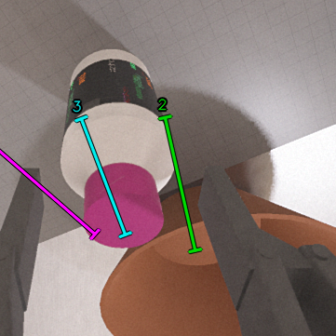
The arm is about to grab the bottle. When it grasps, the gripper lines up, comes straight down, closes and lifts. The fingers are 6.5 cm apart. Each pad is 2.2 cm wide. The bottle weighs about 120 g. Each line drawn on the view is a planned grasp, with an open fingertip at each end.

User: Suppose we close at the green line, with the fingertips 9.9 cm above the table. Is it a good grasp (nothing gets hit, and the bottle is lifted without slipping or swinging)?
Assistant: No.
